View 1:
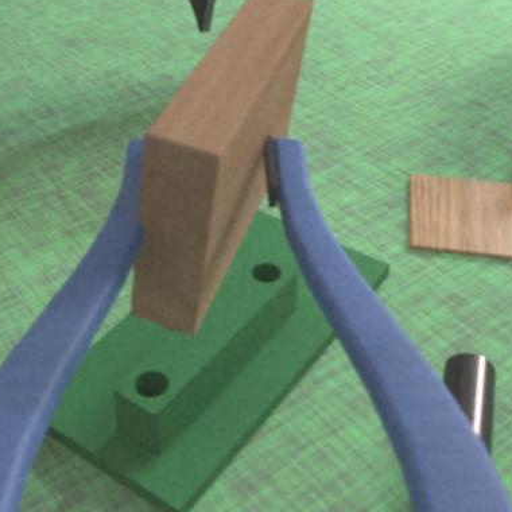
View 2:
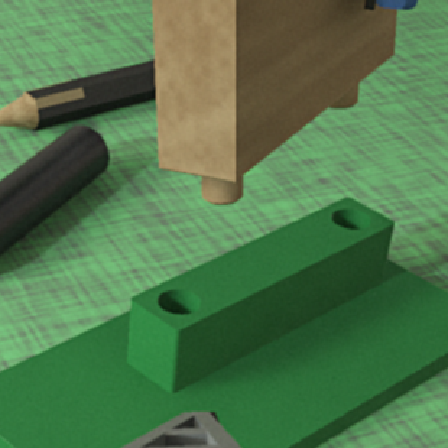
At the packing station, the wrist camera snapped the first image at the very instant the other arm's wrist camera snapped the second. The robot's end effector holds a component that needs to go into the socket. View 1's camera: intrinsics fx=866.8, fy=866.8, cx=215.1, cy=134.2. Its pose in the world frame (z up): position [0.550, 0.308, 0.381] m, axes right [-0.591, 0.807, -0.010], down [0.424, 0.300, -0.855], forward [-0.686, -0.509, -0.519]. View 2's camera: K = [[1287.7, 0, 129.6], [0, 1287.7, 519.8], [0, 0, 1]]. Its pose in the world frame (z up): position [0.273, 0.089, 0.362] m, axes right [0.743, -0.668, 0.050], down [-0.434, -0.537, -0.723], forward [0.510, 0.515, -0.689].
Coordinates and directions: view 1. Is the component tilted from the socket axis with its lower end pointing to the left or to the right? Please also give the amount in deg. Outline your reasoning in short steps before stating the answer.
Lower end at (212, 250)
30 mm back along its center line: (228, 141)
If it were straight, that would be at (210, 134)
The difference has a component of 17.8 px to the right
At about 4.95 px/mm, that's 17.8 / 4.95 = 3.6 mm
Its rear end leans asin(3.6 / 30) = 7° that way, so its lower end points to the left
So: left, 7 degrees
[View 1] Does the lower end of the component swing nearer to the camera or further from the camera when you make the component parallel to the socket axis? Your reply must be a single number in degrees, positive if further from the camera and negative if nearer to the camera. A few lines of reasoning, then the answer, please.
Lower end at (212, 250)
30 mm back along its center line: (228, 141)
If it were straight, that would be at (210, 134)
The difference has a component of 6.5 px nearer to the camera
At about 2.59 px/mm, that's 6.5 / 2.59 = 2.5 mm
Its rear end leans asin(2.5 / 30) = 5° that way, so its lower end points further from the camera
So: -5
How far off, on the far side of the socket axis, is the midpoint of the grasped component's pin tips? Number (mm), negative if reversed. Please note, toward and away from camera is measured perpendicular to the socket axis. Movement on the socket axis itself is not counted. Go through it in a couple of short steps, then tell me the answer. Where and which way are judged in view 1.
View 1: lower end at (212, 250), socket at (213, 324)
View 2: lower end at (285, 147), socket at (269, 258)
Let g be the gap along the axis, d the offset away from view 1's camera, and s the offset to the right in view 1
s ≈ 0.0 mm
In view 1 it looks 15.9 mm out along the axis: 0.72 g + 0.69 d = 15.9
In view 2 it looks 18.4 mm out along the axis: 0.85 g - 0.52 d + 0.02 s = 18.4
Solving: g = 21.8 mm, d = 0.3 mm
So: +0.3
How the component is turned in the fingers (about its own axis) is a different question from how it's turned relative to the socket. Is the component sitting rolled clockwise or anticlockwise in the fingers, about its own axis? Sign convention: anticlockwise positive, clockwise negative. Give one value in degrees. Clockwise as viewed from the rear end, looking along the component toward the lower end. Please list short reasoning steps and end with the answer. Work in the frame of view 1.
Across its lower end, its midline runs from (199, 246) to (225, 254)
Square in the fingers, that would run from (198, 249) to (226, 251)
So it's rolled about 20° clockwise
So: -20
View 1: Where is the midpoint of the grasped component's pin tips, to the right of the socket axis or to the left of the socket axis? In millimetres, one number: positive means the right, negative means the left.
0.0
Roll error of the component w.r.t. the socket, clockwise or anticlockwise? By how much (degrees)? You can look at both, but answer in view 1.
anticlockwise, 17 degrees
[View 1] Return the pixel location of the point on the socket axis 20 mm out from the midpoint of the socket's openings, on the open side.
(212, 257)
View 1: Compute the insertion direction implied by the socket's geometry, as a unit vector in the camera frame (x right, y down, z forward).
[0.01, 0.85, 0.52]
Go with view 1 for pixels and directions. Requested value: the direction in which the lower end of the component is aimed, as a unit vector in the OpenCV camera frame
[-0.11, 0.80, 0.58]
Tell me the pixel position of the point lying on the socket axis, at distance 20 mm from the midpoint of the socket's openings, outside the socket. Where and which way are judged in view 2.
(284, 156)
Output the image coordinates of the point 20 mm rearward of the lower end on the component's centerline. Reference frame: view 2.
(288, 26)
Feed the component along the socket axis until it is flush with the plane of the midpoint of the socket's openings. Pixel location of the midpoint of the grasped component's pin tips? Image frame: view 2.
(269, 259)
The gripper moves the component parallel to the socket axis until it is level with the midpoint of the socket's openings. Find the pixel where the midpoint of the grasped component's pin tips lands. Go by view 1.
(213, 323)
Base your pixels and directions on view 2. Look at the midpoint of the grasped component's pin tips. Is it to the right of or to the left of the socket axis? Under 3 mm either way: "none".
none
